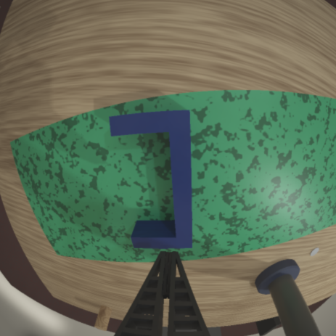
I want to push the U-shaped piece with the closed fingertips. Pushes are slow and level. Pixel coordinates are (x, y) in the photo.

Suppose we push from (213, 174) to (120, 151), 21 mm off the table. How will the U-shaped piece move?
It slides, and turns counterclockwise by about 40° (seen from above).
